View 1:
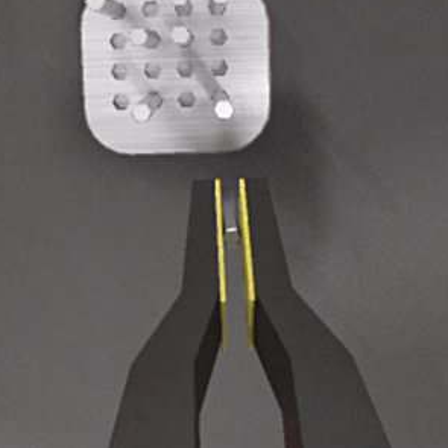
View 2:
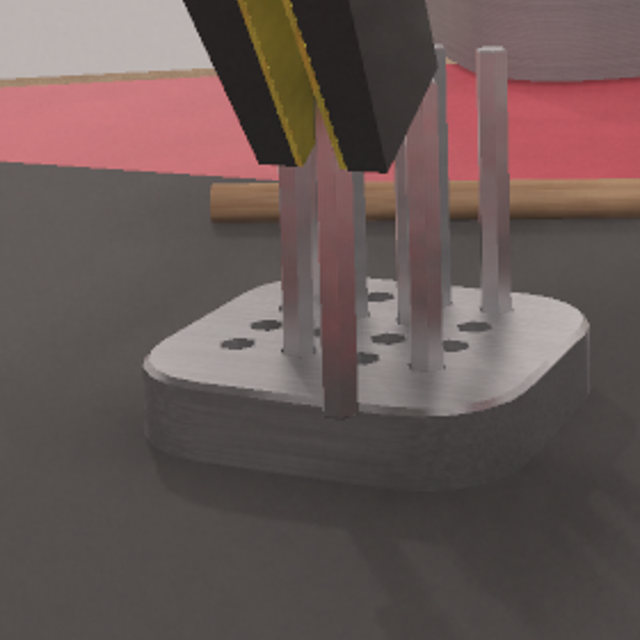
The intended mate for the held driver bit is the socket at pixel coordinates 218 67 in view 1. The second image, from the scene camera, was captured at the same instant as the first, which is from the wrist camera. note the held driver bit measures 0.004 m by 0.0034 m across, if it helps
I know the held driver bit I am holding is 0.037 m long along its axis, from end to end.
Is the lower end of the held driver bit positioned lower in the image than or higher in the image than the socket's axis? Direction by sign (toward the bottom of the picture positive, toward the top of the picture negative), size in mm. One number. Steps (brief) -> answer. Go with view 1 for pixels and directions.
Tip at (225, 194), socket at (218, 67)
Gap along the axis ≈ 2.8 mm
Pushed straight in, it lands at (224, 191)
Its miss has a component of 124.8 px toward the bottom of the picture
Scale that way ≈ 4.12 px/mm
Offset = 124.8 / 4.12 = 30.3 mm
So: 30.3
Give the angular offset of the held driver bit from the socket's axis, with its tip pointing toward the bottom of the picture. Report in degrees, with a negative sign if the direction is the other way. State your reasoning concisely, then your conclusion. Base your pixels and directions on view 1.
Tip at (225, 194)
30 mm back along its center line: (230, 228)
If it were straight, that would be at (230, 228)
The difference has a component of 0.0 px toward the top of the picture
At about 4.92 px/mm, that's 0.0 / 4.92 = 0.0 mm
Its back end leans asin(0.0 / 30) = 0° that way
So: 0
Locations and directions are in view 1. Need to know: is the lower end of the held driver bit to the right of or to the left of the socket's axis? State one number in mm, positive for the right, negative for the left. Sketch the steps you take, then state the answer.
Tip at (225, 194), socket at (218, 67)
Gap along the axis ≈ 2.8 mm
Pushed straight in, it lands at (224, 191)
Its miss has a component of 5.7 px to the right
Scale that way ≈ 4.16 px/mm
Offset = 5.7 / 4.16 = 1.4 mm
So: 1.4
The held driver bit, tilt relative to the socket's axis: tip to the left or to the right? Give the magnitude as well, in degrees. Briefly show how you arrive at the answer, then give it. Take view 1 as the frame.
Tip at (225, 194)
30 mm back along its center line: (230, 228)
If it were straight, that would be at (230, 228)
The difference has a component of 0.0 px to the left
At about 5.11 px/mm, that's 0.0 / 5.11 = 0.0 mm
Its back end leans asin(0.0 / 30) = 0° that way
So: 0°
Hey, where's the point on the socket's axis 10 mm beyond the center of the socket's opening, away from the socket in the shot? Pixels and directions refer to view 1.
(220, 68)
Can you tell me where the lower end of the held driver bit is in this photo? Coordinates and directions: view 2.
(340, 413)
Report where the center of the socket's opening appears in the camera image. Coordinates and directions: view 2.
(451, 346)
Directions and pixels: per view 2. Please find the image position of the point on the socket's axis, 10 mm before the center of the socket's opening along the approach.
(449, 260)
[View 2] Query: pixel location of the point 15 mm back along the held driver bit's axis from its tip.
(336, 264)
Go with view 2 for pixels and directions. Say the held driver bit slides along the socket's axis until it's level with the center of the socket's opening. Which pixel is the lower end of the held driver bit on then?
(341, 440)
